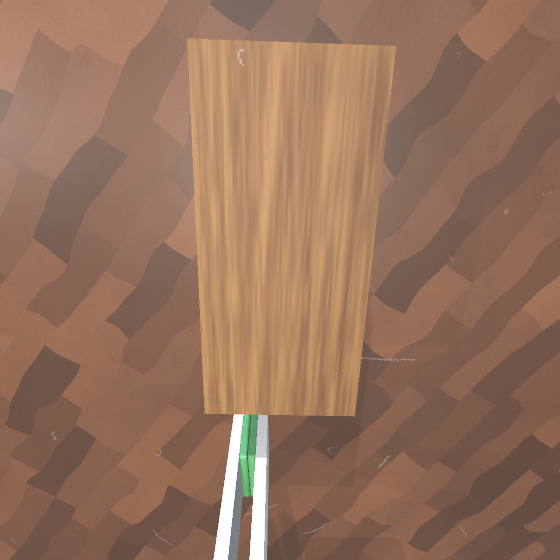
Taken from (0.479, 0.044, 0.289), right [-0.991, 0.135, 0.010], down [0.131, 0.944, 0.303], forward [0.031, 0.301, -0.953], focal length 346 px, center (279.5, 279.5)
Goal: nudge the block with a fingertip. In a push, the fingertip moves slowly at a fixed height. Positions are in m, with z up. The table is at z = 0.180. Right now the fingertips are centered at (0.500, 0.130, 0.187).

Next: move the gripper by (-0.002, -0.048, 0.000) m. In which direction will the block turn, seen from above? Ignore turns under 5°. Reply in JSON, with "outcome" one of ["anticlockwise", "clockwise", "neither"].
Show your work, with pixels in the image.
The push goes from (252, 429) to (235, 304).
In the image, it goes mostly up.
The center of mass is at (282, 234). Projected to the push's height, it's at (281, 224).
The push's line passes left of the center of mass.
Pushing up, left of the center of mass, turns it clockwise.
Answer: {"outcome": "clockwise"}

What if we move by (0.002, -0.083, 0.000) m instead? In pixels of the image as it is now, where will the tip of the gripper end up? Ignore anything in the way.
(198, 191)

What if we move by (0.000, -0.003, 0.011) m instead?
(248, 448)

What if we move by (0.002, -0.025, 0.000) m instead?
(235, 368)
